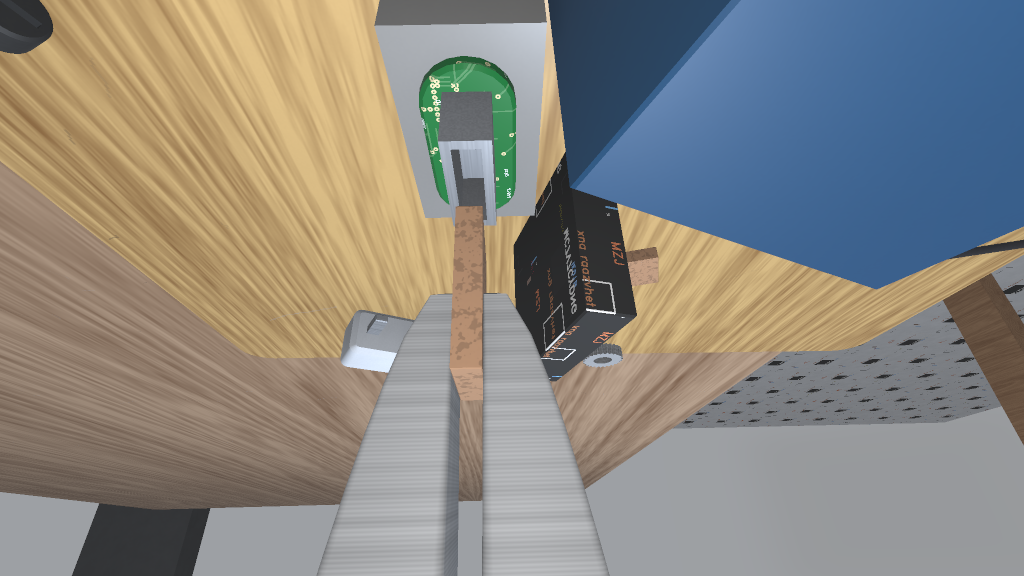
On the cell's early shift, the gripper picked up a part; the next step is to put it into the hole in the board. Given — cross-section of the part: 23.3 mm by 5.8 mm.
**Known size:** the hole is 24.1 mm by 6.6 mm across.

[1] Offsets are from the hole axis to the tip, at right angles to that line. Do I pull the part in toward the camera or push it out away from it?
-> Pull it in toward the camera, 7 mm.

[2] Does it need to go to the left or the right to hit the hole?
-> left

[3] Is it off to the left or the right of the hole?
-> right

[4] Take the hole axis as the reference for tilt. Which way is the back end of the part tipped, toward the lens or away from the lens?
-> Away from the lens
